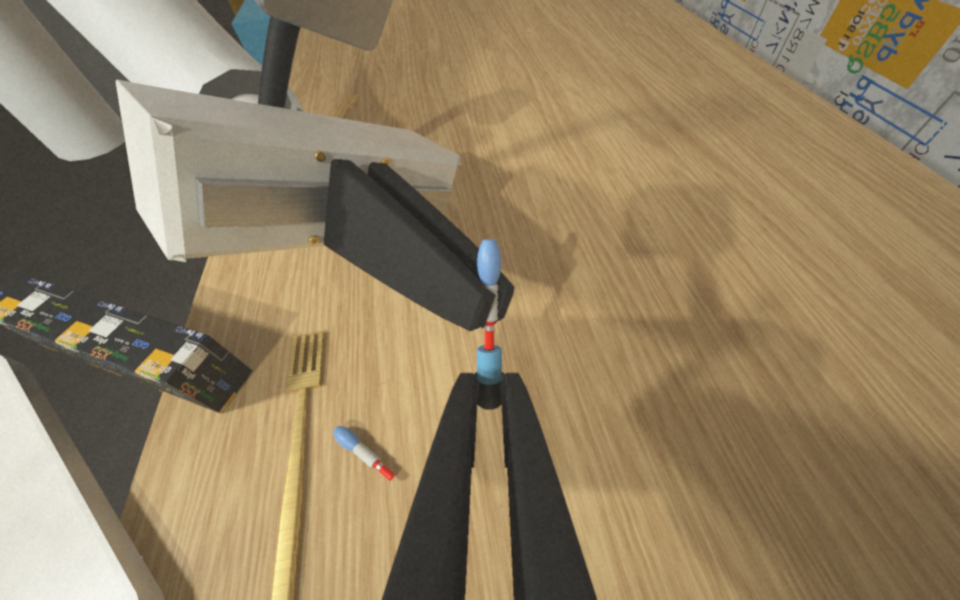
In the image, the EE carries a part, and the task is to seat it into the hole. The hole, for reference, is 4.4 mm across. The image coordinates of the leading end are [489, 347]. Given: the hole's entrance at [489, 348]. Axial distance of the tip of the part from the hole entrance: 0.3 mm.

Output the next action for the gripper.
It's lined up and straight, so push it straight in.
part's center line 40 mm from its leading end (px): [489, 243]
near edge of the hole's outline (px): [489, 350]
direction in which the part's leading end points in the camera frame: [0.00, 0.97, 0.26]
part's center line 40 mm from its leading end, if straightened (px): [489, 243]
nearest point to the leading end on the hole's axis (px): [489, 347]
